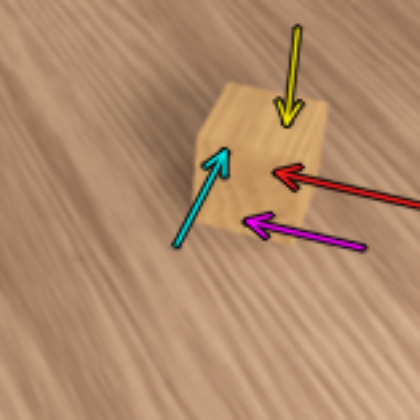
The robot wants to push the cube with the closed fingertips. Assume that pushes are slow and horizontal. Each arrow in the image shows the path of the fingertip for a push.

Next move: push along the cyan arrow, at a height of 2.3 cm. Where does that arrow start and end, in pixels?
From (176, 245) to (224, 152)

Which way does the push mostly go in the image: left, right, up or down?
up

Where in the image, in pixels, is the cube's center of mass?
(259, 162)

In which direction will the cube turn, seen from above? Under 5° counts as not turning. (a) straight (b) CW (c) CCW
b
